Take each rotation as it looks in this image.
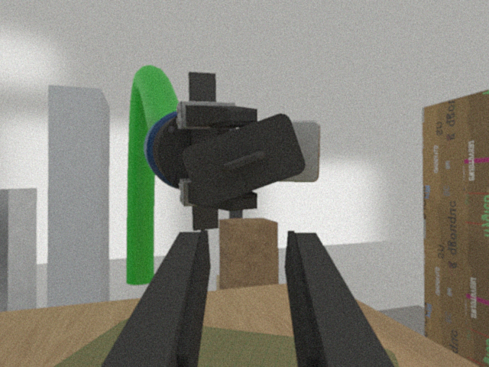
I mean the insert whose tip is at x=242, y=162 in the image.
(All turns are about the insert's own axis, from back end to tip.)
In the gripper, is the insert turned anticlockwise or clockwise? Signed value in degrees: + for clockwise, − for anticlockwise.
-19.4

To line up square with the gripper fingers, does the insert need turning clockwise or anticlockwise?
Clockwise
